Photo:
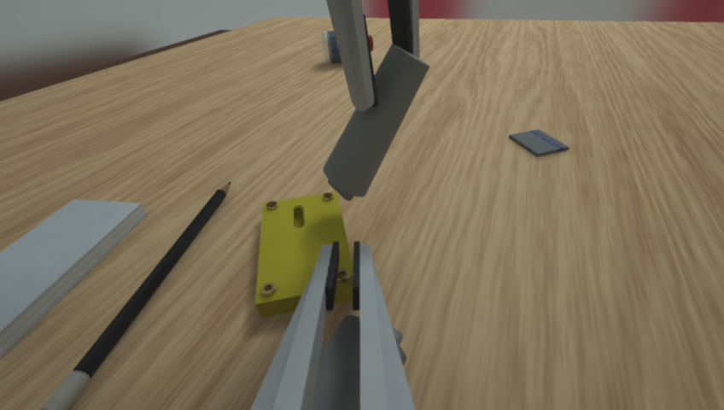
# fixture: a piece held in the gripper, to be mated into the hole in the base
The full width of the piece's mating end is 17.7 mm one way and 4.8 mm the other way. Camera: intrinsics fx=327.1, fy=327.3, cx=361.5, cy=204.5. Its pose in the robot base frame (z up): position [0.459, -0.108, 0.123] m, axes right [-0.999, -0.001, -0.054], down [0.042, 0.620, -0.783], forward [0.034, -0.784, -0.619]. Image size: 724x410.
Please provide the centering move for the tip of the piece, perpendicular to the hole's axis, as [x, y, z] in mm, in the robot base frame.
[23.4, 3.1, 0.0]
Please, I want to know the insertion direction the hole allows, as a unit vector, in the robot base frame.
[0.00, 0.00, -1.00]
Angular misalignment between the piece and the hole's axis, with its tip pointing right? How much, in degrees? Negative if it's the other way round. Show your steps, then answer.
Tip at (339, 190)
50 mm back along its center line: (384, 103)
If it were straight, that would be at (327, 95)
The difference has a component of 56.7 px right
At about 2.25 px/mm, that's 56.7 / 2.25 = 25.2 mm
Its back end leans asin(25.2 / 50) = 30° that way, so its tip points left
Final answer: -30
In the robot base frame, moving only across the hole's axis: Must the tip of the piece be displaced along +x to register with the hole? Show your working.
Move right ≈ -23.6 mm, along [-0.98, -0.21, 0.00]
Move to the far side ≈ 1.9 mm, along [0.21, -0.98, 0.00]
x: -23.6 × -0.98 + 1.9 × 0.21 = 23.5 mm
Final answer: Yes
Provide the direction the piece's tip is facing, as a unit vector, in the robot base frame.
[0.49, 0.10, -0.86]
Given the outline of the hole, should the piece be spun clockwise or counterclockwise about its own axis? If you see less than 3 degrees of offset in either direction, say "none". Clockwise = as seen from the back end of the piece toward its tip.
Clockwise
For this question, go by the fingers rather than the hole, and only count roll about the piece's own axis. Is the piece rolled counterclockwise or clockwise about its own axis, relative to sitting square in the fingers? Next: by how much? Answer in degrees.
Clockwise, 7 degrees
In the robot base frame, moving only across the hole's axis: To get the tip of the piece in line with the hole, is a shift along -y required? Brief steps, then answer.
Move right ≈ -23.6 mm, along [-0.98, -0.21, 0.00]
Move to the far side ≈ 1.9 mm, along [0.21, -0.98, 0.00]
y: -23.6 × -0.21 + 1.9 × -0.98 = 3.1 mm
Final answer: No
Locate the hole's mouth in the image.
(298, 216)
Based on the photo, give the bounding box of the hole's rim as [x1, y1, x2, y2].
[293, 206, 303, 227]
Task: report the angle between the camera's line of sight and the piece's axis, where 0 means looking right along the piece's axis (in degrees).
62 degrees
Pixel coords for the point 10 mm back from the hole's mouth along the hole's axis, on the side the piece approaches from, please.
(294, 201)
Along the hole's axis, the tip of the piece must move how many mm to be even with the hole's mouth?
13.6 mm
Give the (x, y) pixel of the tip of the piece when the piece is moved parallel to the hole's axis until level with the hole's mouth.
(341, 210)
